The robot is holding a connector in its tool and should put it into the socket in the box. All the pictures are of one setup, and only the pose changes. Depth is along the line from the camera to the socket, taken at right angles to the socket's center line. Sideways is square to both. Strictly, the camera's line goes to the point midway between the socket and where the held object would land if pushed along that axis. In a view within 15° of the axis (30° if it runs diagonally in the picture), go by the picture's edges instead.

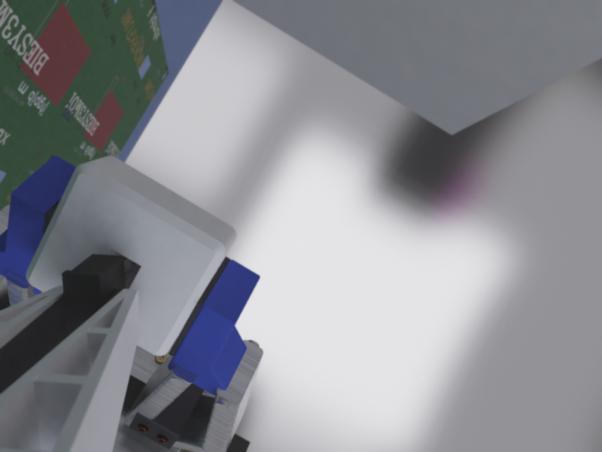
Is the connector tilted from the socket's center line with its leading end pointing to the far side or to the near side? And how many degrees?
Far side, 1°
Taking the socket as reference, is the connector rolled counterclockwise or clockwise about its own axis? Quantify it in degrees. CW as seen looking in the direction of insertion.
Counterclockwise, 28°
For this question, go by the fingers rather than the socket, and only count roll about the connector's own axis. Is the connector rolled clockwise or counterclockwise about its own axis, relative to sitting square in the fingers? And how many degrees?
0°
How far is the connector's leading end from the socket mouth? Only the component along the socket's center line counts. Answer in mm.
0.7 mm

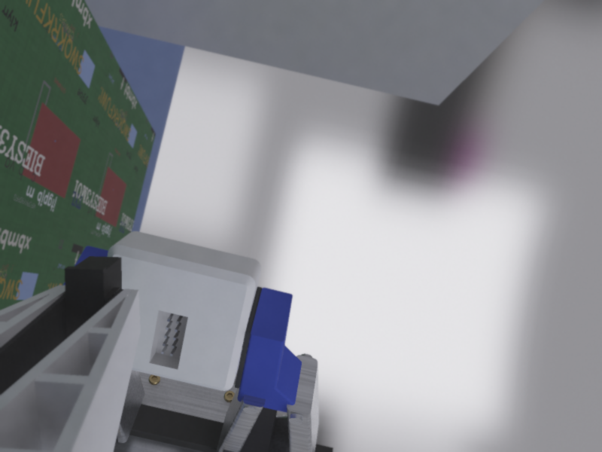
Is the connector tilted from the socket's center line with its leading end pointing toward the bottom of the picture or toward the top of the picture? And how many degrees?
Down, 4°
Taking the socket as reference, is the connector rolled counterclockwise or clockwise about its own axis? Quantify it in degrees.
Counterclockwise, 11°
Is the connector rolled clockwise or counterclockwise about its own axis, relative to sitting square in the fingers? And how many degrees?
0°
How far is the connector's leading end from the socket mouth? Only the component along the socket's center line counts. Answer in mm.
11.7 mm

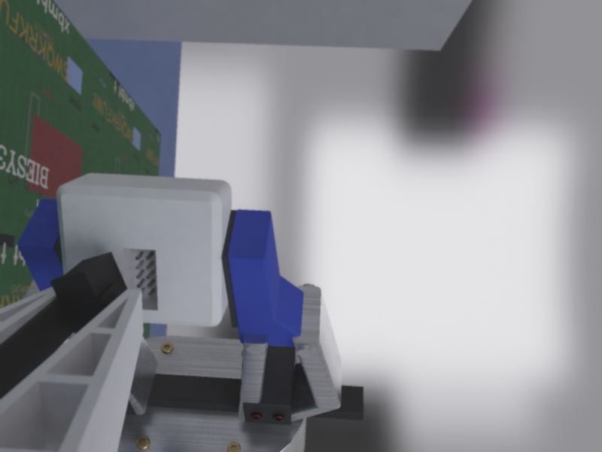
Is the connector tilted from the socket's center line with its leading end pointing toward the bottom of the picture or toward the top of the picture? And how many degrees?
Up, 1°
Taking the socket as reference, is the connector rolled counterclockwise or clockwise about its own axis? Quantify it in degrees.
Counterclockwise, 20°
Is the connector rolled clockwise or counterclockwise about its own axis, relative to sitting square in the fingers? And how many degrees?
Counterclockwise, 20°
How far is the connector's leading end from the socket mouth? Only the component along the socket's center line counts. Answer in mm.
3.7 mm

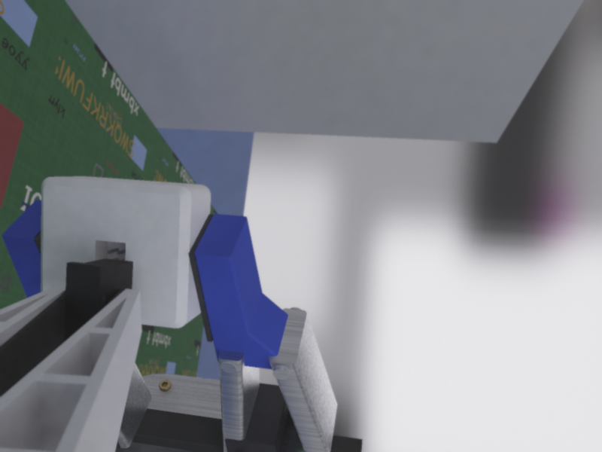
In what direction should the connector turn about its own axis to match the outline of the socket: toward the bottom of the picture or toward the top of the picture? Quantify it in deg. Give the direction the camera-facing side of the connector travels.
0°
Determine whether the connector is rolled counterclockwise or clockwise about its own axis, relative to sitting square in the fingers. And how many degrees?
Clockwise, 1°
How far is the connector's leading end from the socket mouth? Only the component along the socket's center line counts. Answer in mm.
3.3 mm

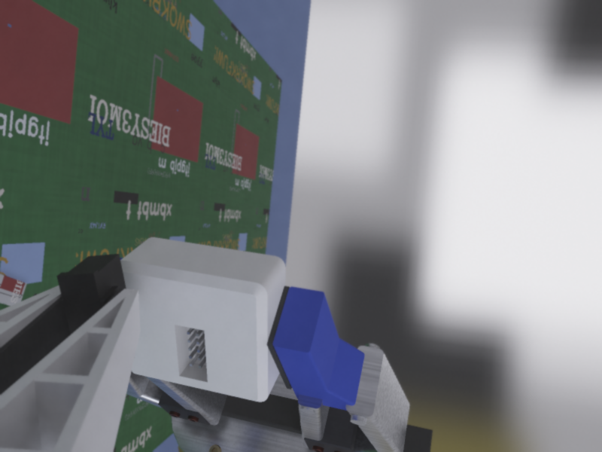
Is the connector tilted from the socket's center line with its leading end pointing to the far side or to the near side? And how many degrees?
Far side, 15°
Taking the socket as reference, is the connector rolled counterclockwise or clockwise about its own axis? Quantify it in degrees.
Counterclockwise, 8°
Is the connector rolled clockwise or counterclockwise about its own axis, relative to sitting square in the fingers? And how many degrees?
Counterclockwise, 8°
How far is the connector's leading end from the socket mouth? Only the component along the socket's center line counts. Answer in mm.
3.7 mm

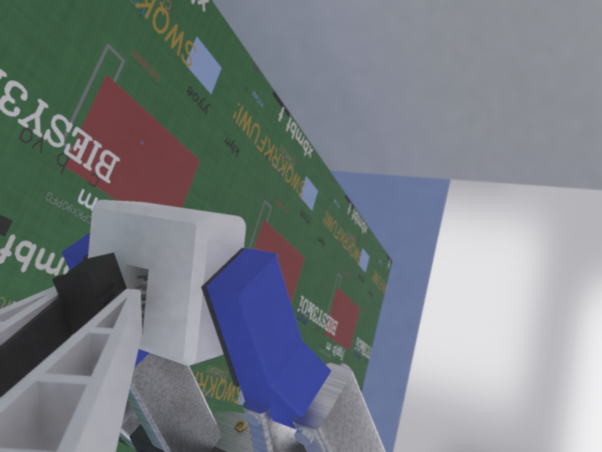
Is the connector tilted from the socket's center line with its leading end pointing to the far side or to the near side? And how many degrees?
Far side, 25°
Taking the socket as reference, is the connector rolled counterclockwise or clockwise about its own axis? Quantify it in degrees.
Counterclockwise, 16°
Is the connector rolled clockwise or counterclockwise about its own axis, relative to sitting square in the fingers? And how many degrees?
Counterclockwise, 16°
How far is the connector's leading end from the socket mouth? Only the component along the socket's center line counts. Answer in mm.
4.9 mm

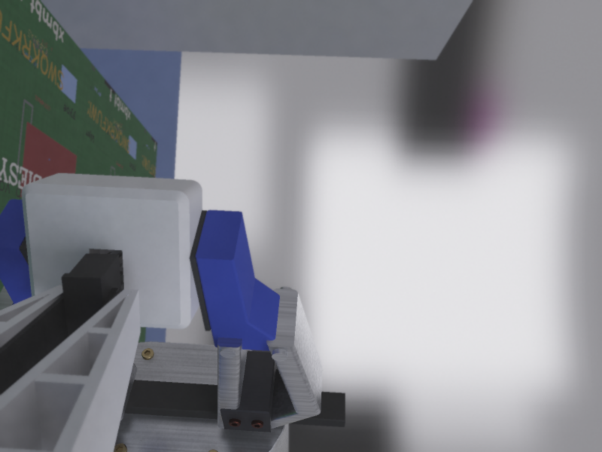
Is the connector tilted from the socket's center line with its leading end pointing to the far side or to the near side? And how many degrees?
Far side, 1°
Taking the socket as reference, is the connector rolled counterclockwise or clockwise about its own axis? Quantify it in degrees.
0°
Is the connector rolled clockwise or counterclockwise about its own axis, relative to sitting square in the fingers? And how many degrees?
0°
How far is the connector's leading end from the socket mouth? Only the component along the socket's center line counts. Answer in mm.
1.3 mm

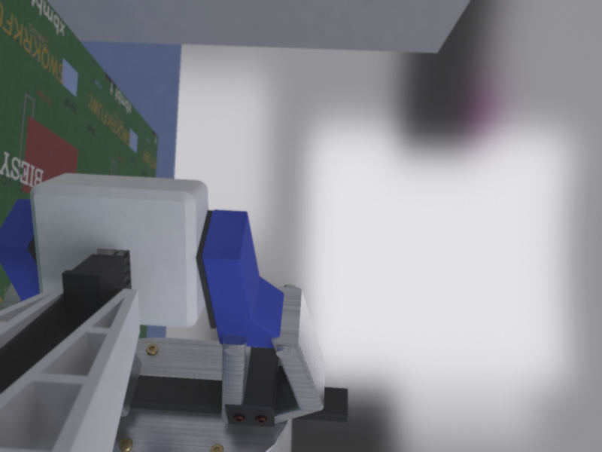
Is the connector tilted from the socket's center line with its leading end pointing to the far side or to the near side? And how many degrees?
0°
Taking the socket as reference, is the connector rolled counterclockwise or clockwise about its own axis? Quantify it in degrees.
0°
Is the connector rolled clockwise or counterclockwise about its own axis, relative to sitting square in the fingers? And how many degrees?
0°
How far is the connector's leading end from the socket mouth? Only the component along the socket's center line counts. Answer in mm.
2.9 mm
